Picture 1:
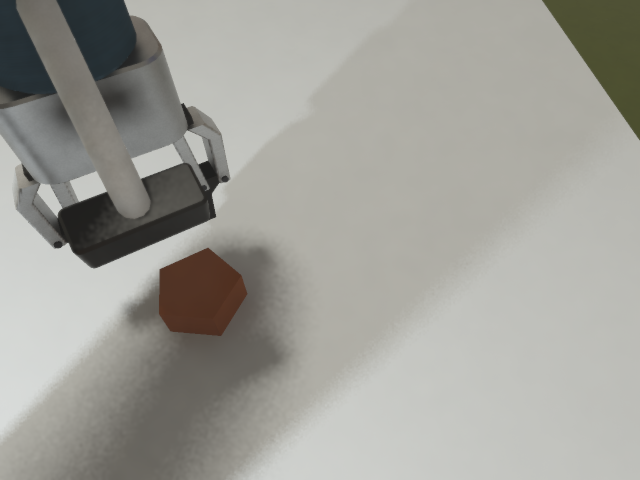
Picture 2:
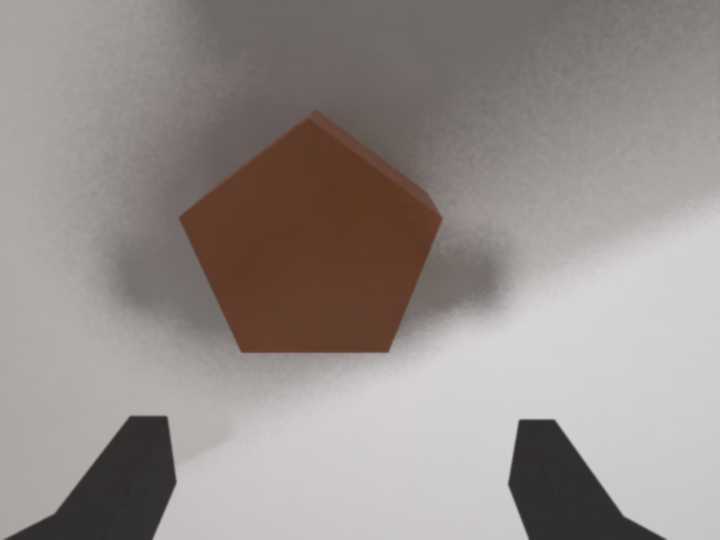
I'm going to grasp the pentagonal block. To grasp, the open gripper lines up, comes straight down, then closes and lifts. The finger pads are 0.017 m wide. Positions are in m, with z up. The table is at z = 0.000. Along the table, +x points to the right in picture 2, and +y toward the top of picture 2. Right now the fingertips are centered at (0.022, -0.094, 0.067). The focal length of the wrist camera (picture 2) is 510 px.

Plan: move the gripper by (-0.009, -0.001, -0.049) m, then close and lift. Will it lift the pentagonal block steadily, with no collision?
Yes

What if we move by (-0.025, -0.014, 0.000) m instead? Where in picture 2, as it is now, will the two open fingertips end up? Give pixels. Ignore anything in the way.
(55, 509) and (381, 511)

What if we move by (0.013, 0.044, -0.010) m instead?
(228, 215) and (591, 222)

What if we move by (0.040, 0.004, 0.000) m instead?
(380, 430) and (719, 433)
